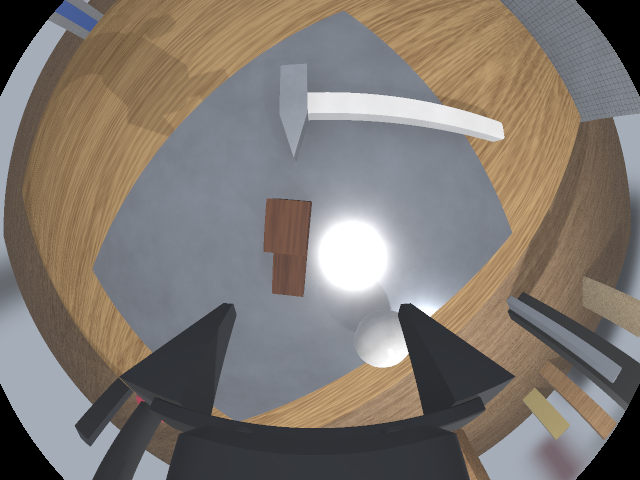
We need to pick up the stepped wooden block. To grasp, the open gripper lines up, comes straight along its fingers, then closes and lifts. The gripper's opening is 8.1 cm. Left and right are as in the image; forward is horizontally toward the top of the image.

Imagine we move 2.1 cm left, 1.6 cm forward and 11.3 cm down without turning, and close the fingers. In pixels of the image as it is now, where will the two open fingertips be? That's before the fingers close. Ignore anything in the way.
(254, 237) and (337, 237)

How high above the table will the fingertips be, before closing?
1.2 cm

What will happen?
It's held firmly, and lifts cleanly.

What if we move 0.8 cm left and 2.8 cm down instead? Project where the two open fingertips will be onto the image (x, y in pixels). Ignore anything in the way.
(238, 286) and (370, 288)

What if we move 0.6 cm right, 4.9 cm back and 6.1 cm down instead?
(275, 326) and (373, 325)

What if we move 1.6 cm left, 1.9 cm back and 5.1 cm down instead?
(241, 298) and (351, 300)

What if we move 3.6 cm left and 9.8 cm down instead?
(235, 257) and (322, 258)

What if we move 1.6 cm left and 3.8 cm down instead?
(232, 281) and (355, 283)

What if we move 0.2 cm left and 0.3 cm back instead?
(231, 313) and (394, 314)

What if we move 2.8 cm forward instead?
(228, 254) and (405, 254)

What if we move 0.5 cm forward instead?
(233, 300) and (400, 300)
